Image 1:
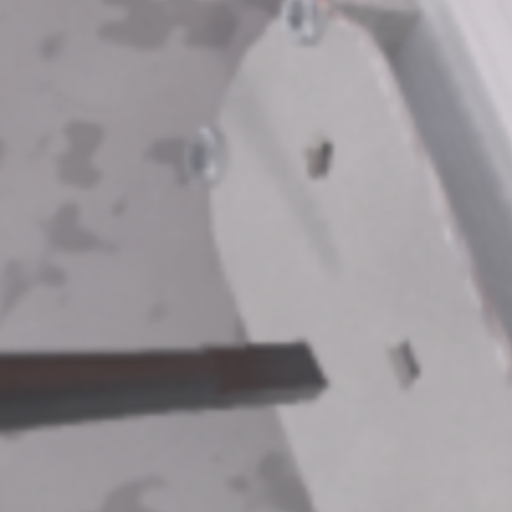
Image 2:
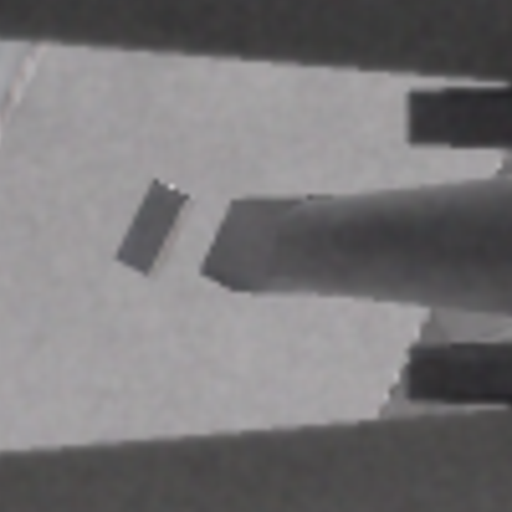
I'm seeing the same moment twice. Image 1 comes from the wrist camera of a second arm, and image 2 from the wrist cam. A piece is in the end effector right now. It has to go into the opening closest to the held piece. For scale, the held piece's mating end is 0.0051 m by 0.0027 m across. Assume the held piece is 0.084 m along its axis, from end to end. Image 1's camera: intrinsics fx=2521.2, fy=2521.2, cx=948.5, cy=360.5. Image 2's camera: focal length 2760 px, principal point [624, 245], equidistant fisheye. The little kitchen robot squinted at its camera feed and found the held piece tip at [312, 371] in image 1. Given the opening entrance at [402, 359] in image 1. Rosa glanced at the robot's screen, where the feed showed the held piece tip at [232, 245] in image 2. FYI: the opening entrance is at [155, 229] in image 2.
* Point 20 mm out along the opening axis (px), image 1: [219, 354]
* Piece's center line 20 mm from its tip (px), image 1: [133, 383]
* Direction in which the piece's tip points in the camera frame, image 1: [0.58, -0.05, 0.81]
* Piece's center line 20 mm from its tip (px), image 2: [370, 245]
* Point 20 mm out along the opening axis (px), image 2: [276, 278]
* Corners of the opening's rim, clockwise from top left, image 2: [154, 177], [196, 200], [156, 280], [114, 258]
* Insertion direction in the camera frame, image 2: [-0.51, -0.15, 0.85]
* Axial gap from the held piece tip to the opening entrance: 10.0 mm
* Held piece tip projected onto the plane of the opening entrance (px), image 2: [174, 222]
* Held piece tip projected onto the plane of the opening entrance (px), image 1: [401, 373]
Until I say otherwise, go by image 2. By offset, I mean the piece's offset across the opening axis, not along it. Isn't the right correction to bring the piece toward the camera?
Yes
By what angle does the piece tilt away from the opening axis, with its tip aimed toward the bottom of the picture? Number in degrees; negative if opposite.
8.0
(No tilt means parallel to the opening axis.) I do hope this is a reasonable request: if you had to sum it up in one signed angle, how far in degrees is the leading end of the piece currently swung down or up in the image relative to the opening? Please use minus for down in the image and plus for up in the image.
-8.0°
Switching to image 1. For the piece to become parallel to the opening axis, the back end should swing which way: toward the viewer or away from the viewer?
Away
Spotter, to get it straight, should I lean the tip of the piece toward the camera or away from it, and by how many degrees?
Toward the camera, 7.5°
